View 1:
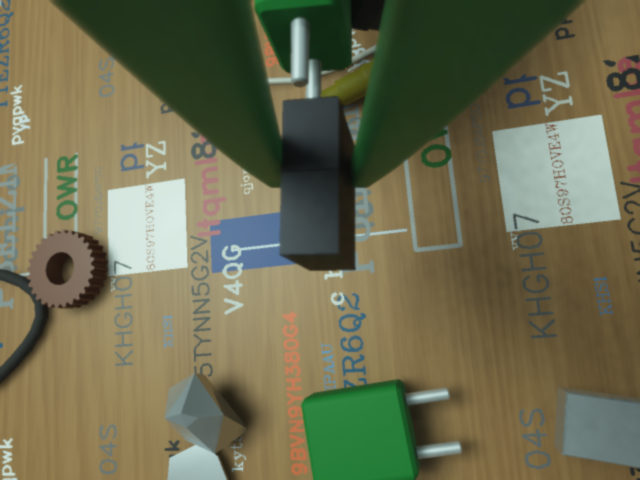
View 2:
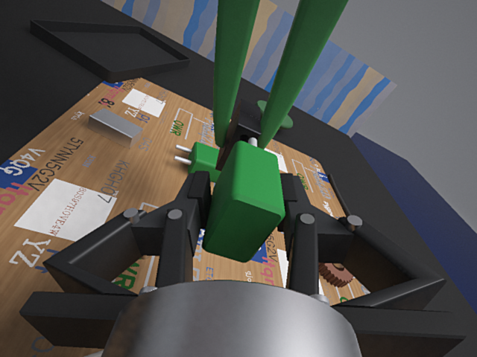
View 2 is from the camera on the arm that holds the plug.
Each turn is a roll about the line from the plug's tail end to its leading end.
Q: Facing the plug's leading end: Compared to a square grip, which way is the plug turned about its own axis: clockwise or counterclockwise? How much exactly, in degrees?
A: 24° counterclockwise

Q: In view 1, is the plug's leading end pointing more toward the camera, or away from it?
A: Toward

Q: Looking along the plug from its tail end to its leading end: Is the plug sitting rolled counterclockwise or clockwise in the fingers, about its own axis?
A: Clockwise

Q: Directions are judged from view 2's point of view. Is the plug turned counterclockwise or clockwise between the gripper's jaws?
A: Clockwise

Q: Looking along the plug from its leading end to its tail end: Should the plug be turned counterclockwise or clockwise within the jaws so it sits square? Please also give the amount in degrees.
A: 24° clockwise
